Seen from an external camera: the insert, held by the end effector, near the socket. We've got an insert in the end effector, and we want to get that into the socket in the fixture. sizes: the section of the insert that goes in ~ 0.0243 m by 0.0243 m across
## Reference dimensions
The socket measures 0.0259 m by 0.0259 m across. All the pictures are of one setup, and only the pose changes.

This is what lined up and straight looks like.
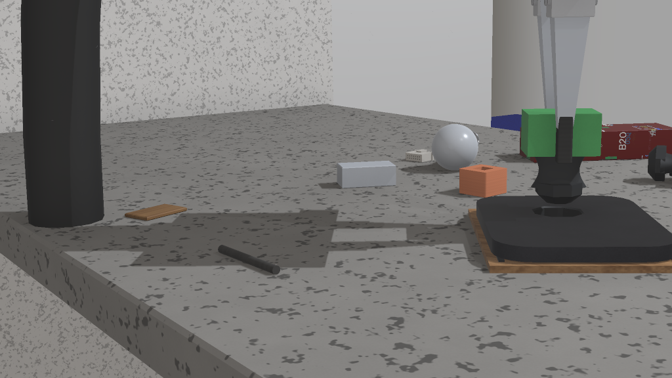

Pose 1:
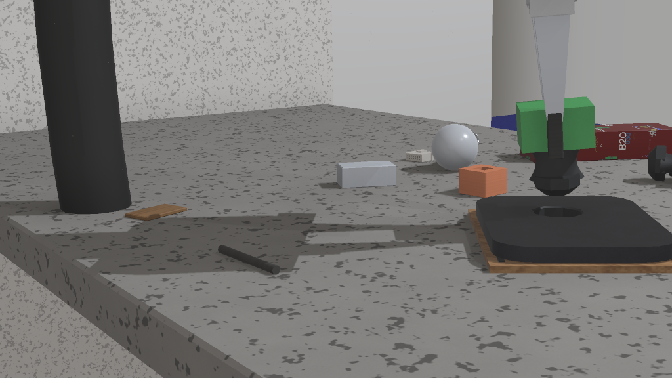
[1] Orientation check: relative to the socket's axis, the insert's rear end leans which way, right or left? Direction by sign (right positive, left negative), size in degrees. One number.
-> -3

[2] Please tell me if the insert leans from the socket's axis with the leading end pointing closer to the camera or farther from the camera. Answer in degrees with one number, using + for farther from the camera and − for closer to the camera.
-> 6

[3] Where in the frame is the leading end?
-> [557, 192]

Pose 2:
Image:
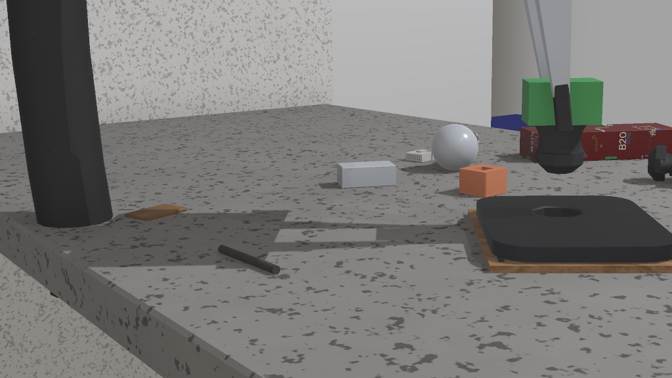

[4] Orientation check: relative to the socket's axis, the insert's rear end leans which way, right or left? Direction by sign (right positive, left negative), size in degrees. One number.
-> 0

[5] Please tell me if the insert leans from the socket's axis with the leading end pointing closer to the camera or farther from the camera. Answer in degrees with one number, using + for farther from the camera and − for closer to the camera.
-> 0

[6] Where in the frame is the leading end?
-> [559, 171]

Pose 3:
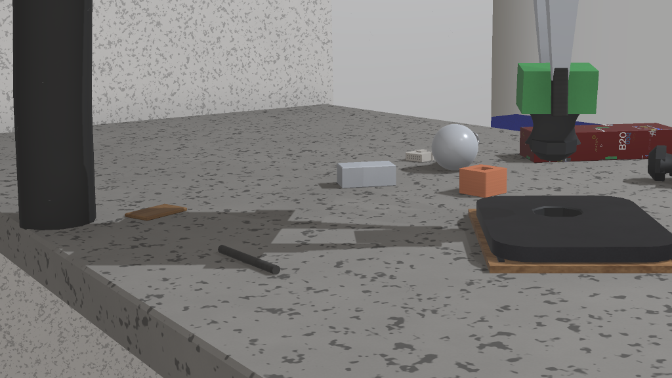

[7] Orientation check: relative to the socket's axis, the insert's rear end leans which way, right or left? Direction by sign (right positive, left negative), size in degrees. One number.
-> 2

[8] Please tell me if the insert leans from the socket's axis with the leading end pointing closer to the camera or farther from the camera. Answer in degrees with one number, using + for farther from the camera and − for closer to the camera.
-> 6

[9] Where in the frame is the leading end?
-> [552, 157]

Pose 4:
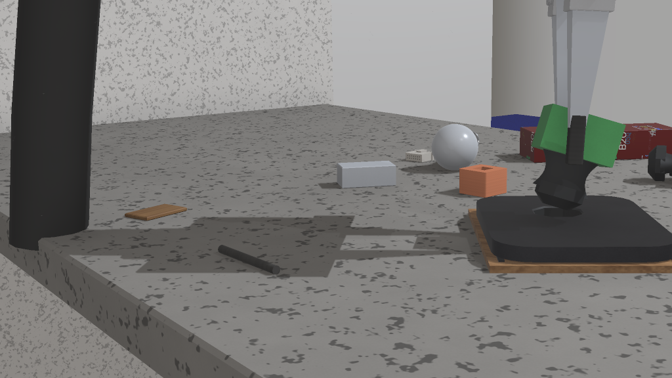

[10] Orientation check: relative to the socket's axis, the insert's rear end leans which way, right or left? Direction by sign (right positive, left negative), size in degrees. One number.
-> 15

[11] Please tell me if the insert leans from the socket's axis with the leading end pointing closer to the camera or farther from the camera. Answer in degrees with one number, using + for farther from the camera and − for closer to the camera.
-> -12

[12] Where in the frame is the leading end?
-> [555, 206]
